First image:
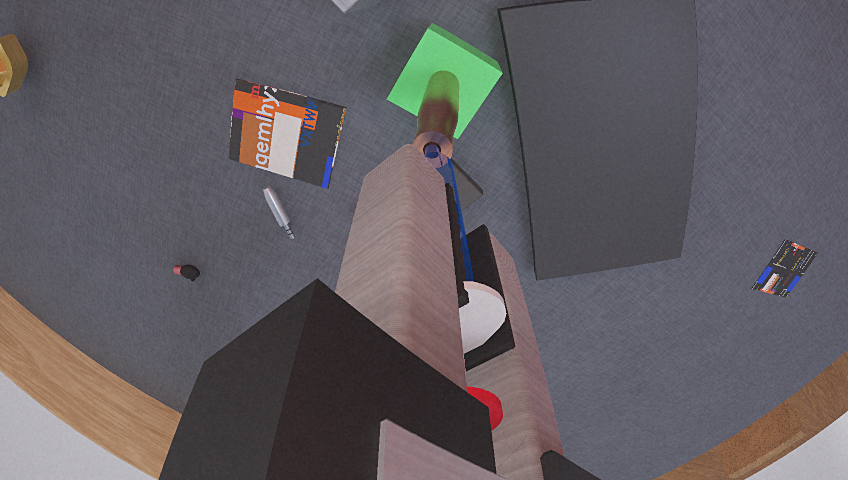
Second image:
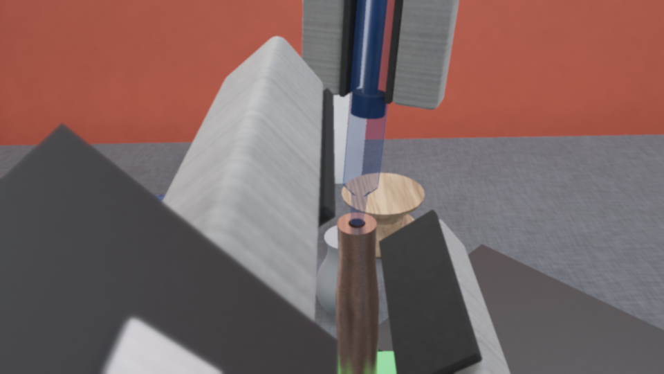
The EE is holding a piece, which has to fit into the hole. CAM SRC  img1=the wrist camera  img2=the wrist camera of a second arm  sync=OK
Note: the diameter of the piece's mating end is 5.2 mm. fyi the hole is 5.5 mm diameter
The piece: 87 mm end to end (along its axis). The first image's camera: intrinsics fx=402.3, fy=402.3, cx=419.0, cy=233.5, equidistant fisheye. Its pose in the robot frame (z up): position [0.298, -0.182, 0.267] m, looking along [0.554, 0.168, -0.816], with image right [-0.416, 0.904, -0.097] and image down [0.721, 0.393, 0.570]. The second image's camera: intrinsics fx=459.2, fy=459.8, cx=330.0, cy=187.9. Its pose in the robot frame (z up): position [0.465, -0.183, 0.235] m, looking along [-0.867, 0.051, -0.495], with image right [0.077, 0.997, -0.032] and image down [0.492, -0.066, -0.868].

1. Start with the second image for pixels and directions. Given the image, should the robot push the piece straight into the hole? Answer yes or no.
No. Tilt the piece's tail end 5° left and 3° towards the camera, pivoting on its tip. Then slide it straight in.
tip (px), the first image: (431, 150)
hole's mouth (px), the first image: (432, 150)
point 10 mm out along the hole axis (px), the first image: (429, 163)
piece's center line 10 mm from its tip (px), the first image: (433, 164)
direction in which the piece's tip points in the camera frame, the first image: [-0.01, -0.57, 0.82]
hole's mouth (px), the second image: (356, 223)
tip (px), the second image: (356, 222)
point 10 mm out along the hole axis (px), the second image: (356, 196)
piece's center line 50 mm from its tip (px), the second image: (372, 62)
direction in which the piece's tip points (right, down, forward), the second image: [-0.06, 0.89, 0.45]
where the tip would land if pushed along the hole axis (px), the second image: (356, 223)
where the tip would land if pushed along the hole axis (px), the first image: (432, 150)
